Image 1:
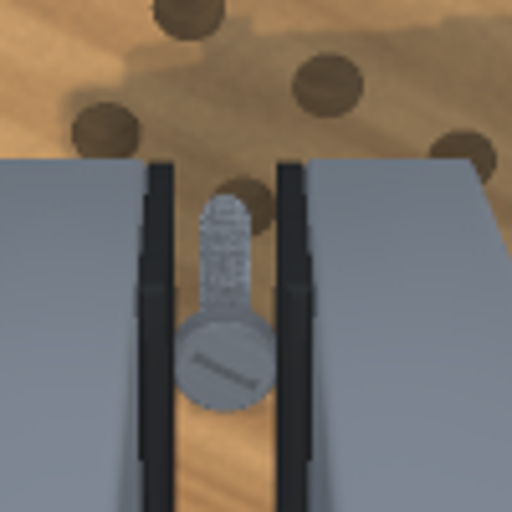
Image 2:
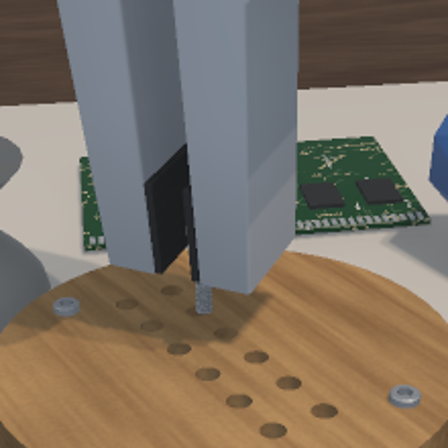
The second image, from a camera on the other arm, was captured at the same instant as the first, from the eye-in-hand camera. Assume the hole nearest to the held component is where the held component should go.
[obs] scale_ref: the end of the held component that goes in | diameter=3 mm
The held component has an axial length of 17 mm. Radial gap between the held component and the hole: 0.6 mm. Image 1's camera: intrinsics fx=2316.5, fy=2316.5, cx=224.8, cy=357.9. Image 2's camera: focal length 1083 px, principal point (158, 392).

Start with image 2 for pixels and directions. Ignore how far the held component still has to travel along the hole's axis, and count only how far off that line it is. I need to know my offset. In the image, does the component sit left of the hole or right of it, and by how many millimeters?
Right of it, 1.1 mm
